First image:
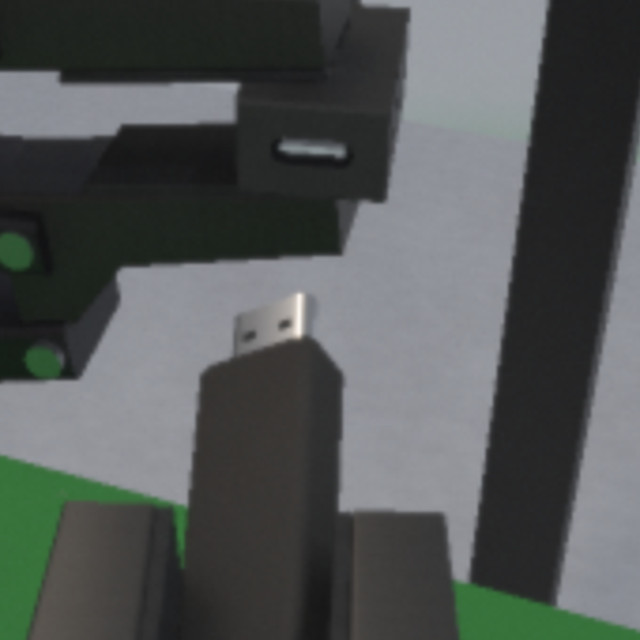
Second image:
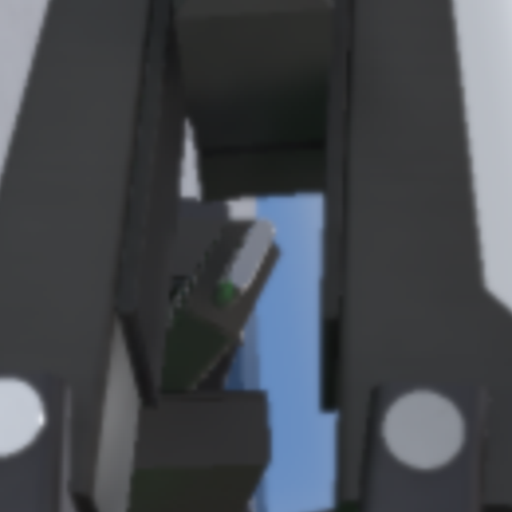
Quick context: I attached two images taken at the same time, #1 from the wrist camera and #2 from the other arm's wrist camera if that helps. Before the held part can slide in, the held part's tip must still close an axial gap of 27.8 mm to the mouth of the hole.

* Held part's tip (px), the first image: [276, 310]
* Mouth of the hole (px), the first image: [311, 153]
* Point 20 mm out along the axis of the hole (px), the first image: [285, 251]
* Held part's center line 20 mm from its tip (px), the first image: [264, 493]
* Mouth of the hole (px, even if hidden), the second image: [258, 113]
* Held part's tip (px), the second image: [252, 252]
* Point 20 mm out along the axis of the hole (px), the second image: [265, 219]
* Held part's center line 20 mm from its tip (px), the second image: [204, 315]
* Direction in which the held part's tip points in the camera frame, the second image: [0.32, -0.44, -0.84]
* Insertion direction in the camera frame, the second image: [0.03, -0.52, -0.86]
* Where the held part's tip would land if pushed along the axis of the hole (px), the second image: [241, 113]
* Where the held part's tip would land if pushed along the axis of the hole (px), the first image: [312, 167]
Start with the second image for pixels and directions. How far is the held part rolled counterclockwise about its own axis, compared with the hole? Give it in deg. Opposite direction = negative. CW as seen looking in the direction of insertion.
28.4
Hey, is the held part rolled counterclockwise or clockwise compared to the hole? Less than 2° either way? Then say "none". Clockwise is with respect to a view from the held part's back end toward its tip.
Counterclockwise
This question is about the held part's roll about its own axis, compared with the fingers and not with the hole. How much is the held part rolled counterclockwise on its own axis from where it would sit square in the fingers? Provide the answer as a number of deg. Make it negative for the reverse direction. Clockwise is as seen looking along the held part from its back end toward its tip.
28.4
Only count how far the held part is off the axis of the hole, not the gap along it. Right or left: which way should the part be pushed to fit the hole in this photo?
It should be pushed to the right.
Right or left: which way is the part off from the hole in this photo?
It's off to the left.
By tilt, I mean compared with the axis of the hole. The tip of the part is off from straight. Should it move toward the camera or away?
away
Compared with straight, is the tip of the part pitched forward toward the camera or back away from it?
The tip is pitched forward toward the camera.
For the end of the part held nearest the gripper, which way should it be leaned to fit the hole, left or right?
right
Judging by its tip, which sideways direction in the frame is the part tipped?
Right
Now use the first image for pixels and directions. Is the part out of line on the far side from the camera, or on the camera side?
On the far side from the camera, 1.4 mm.
